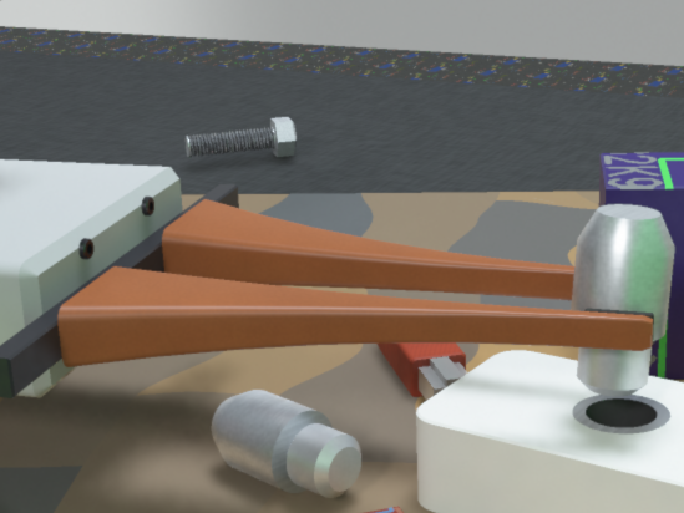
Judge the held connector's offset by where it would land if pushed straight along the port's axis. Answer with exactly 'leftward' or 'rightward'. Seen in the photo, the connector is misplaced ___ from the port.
leftward
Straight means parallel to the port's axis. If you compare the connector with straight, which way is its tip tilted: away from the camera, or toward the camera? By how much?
Toward the camera, 3.7 degrees
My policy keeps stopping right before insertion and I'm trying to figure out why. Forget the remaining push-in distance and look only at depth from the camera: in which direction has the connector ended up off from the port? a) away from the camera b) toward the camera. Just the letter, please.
b
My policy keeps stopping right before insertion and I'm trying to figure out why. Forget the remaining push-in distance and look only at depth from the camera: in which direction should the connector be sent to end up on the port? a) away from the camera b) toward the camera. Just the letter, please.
a
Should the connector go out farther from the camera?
Yes
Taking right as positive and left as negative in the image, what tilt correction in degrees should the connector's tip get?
3.8°
